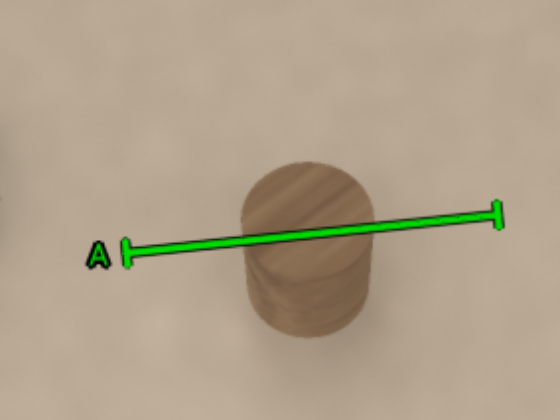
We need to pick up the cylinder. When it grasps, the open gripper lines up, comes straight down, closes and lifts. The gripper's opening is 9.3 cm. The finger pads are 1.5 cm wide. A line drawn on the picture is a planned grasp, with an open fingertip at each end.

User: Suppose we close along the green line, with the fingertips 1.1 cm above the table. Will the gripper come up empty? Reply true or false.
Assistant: false
